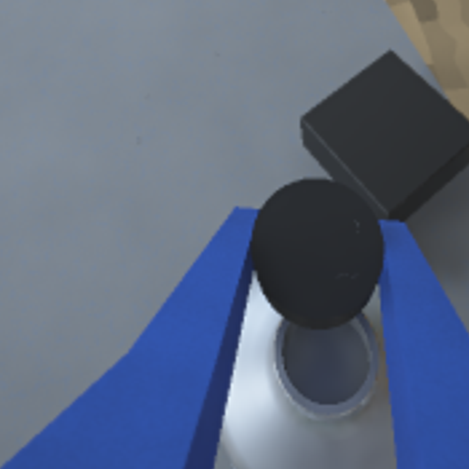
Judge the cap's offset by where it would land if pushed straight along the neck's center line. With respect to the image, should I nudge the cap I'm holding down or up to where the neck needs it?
down
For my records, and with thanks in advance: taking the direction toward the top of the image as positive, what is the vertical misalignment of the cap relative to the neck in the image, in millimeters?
+17.2 mm
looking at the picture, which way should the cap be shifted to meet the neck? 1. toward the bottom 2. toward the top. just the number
1
